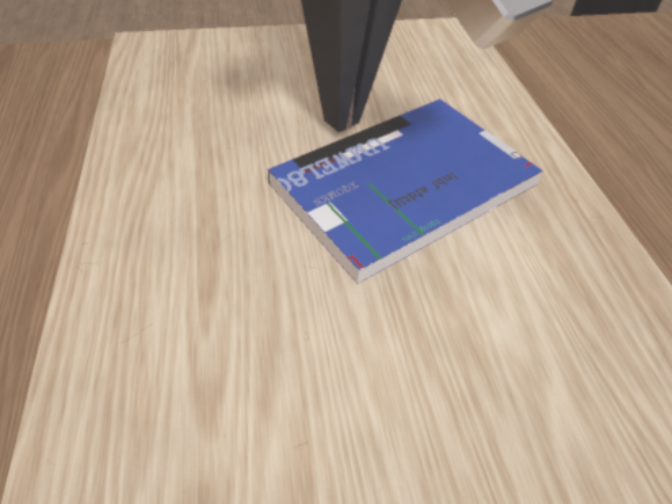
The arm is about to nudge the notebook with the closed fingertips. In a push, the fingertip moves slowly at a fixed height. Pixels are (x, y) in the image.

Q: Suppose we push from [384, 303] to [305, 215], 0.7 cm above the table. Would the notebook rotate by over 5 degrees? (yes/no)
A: yes
